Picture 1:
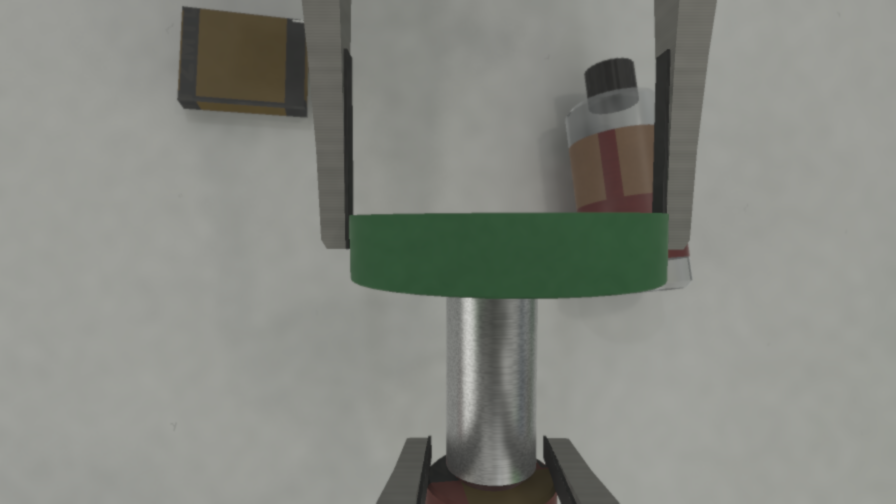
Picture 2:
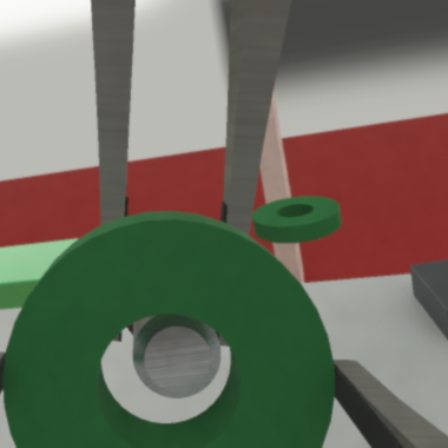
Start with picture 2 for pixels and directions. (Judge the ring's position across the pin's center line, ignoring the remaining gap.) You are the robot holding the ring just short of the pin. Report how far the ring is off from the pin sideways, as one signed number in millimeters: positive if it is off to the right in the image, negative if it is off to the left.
-1.9 mm
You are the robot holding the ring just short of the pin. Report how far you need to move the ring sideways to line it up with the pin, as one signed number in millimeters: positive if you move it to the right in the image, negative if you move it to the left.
+1.9 mm
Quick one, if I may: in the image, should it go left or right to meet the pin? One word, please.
right
